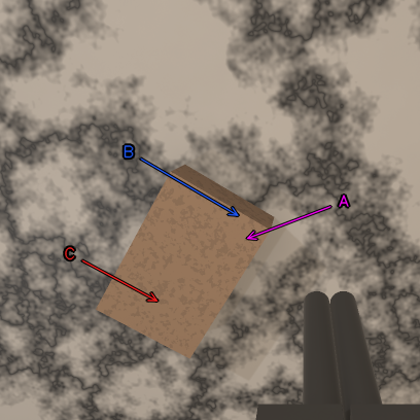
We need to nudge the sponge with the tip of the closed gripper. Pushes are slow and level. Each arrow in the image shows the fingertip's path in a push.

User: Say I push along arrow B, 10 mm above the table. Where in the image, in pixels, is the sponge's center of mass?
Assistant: [187, 261]

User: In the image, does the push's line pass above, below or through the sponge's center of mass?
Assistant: Above it

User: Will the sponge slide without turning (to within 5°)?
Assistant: No
